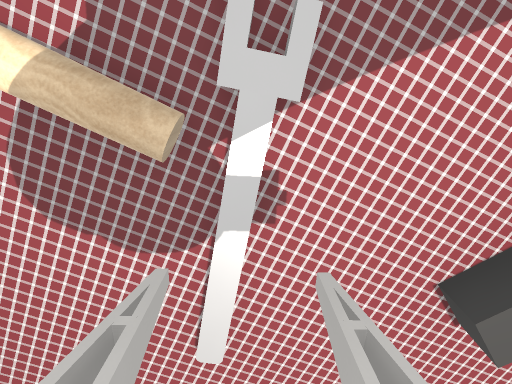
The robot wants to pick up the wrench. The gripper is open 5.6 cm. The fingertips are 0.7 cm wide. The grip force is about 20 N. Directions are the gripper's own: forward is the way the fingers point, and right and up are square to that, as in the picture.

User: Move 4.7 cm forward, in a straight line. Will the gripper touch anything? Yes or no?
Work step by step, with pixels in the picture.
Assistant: Path of the gripper's tip: (243, 277) to (245, 222)
Height above the table: 7.5 cm to 2.8 cm
Nothing is in the way.
Answer: No

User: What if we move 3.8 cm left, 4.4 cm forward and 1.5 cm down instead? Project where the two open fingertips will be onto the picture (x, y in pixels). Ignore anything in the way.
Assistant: (119, 246) and (225, 248)

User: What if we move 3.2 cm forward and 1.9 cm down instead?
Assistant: (187, 269) and (298, 272)
